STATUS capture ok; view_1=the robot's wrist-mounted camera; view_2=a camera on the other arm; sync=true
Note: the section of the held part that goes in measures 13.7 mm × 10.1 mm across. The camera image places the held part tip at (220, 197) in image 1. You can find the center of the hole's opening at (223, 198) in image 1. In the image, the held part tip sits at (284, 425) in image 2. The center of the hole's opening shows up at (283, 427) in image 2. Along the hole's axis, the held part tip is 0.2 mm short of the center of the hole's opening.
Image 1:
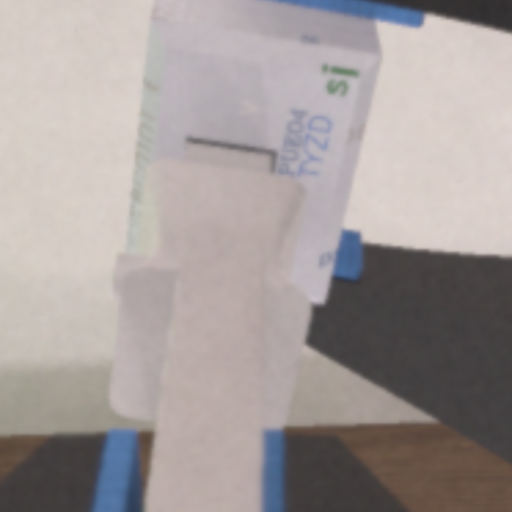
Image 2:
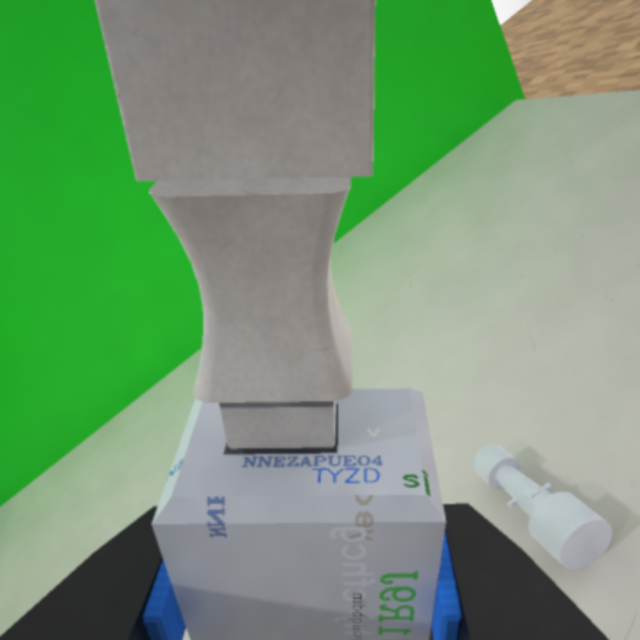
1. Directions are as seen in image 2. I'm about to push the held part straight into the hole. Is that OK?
Yes. It's lined up and straight, so push it straight in.
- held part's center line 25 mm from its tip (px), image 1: (210, 315)
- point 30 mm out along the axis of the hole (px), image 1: (211, 344)
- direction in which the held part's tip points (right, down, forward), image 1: [0.02, -0.57, 0.82]
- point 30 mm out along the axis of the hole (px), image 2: (259, 190)
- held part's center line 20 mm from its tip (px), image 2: (270, 282)
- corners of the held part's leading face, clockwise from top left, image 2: (241, 405), (333, 404), (332, 447), (231, 448)
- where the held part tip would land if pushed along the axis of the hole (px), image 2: (284, 426)
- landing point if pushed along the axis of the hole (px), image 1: (221, 197)
